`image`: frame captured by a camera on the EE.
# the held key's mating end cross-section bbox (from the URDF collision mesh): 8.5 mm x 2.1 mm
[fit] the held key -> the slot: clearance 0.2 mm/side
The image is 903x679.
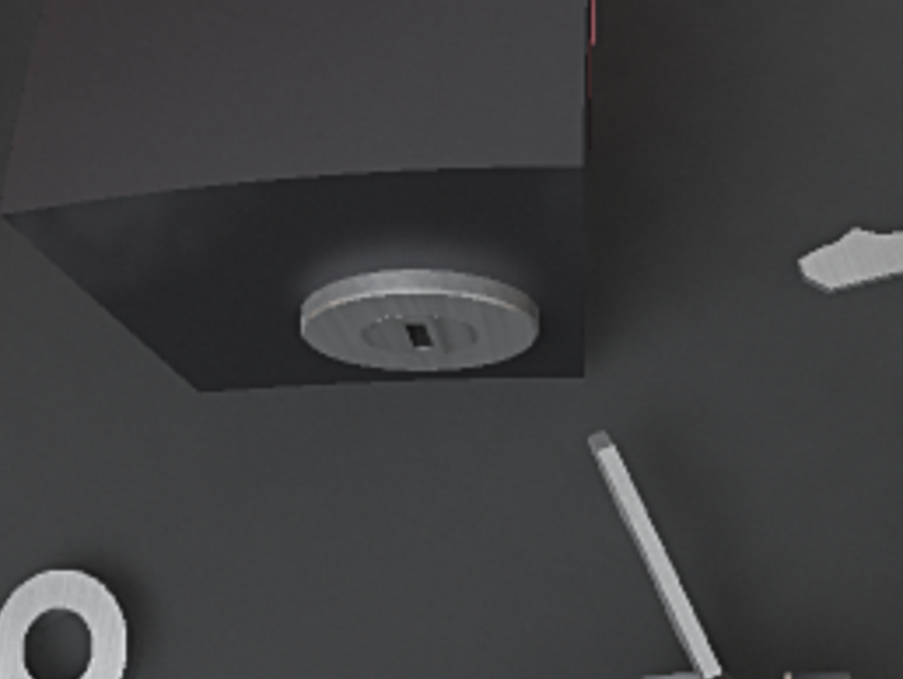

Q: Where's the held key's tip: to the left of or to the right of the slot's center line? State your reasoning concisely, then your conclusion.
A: Tip at (596, 436), slot at (419, 335)
Gap along the axis ≈ 10.6 mm
Pushed straight in, it lands at (596, 358)
Its miss has a component of 178.2 px to the right
Scale that way ≈ 8.02 px/mm
Offset = 178.2 / 8.02 = 22.2 mm
Final answer: right
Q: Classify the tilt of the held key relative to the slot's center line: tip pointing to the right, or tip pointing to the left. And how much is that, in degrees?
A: left, 24 degrees
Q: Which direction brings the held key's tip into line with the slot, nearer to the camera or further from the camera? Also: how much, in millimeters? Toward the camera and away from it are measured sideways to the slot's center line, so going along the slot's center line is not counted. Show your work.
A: Tip at (596, 436), slot at (419, 335)
Gap along the axis ≈ 10.6 mm
Pushed straight in, it lands at (596, 358)
Its miss has a component of 22.0 px further from the camera
Scale that way ≈ 2.58 px/mm
Offset = 22.0 / 2.58 = 8.5 mm
Final answer: nearer, 8.5 mm
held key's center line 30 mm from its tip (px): (696, 648)
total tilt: 25 degrees
